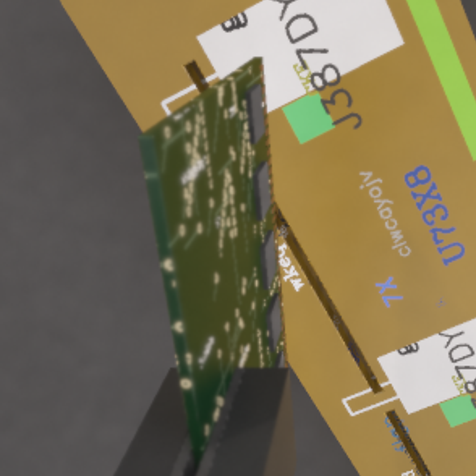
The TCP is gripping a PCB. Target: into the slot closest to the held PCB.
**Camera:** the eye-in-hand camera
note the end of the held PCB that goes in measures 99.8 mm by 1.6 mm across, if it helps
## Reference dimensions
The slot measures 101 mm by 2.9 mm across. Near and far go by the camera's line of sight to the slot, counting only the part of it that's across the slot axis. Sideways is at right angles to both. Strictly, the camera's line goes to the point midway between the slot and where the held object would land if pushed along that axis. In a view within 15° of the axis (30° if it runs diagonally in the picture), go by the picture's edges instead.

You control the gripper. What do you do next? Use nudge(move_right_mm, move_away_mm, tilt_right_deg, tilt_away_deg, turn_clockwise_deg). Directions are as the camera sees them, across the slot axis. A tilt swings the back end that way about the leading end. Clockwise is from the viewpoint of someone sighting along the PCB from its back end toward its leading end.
nudge(0.1, 0.3, -1, 0, -25)
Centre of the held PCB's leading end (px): (278, 291)
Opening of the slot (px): (295, 247)
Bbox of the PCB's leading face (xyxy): [255, 70, 295, 455]
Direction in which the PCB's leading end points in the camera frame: [0.01, -0.47, 0.88]
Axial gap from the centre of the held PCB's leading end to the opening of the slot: 27 mm
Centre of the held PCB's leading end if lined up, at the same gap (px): (278, 292)
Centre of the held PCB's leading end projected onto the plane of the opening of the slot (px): (294, 246)
